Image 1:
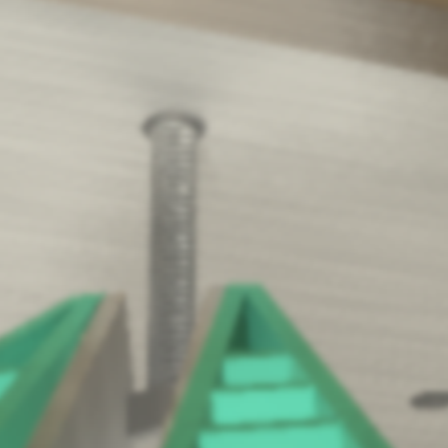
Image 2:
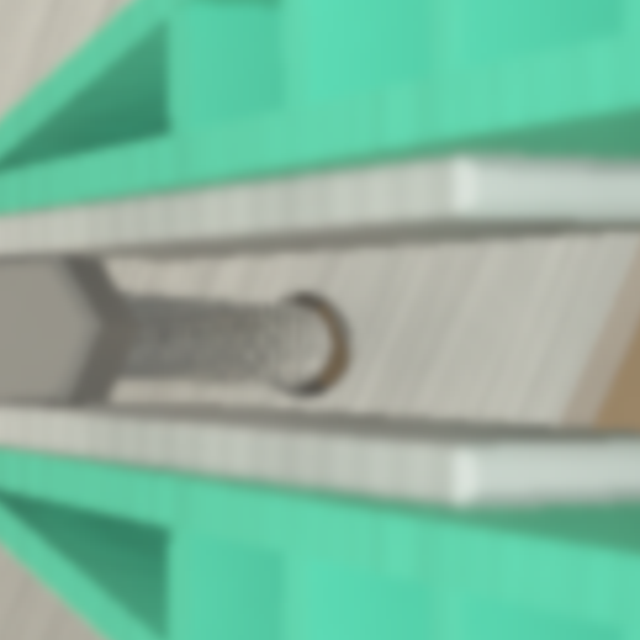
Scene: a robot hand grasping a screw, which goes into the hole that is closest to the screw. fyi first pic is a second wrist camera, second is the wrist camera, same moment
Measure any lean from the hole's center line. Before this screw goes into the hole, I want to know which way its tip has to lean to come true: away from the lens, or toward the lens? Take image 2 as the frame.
Away from the lens
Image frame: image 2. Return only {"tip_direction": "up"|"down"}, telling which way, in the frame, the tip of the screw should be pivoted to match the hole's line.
{"tip_direction": "up"}
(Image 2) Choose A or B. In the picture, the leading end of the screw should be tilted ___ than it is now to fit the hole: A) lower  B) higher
B
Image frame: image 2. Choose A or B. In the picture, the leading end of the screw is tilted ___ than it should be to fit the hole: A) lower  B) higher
A
